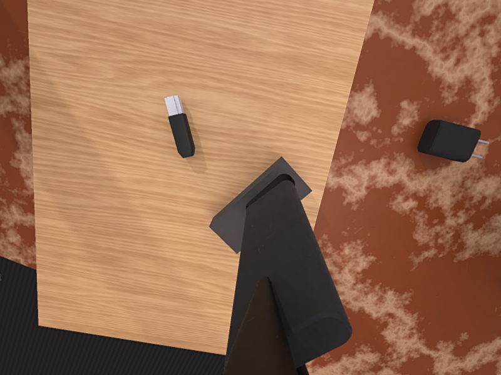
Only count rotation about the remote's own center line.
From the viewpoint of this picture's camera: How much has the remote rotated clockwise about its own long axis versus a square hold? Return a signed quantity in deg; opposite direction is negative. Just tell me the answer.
-15

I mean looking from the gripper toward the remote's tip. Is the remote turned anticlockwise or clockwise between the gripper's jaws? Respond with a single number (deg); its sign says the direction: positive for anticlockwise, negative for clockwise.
15

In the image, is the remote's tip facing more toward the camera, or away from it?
Away

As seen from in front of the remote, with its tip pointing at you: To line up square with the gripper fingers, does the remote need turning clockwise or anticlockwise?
Anticlockwise
